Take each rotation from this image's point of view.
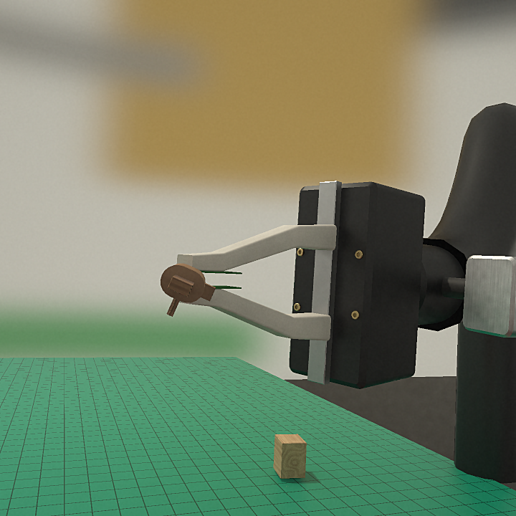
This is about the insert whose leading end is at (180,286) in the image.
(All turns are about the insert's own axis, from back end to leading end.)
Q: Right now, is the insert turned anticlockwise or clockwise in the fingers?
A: Clockwise
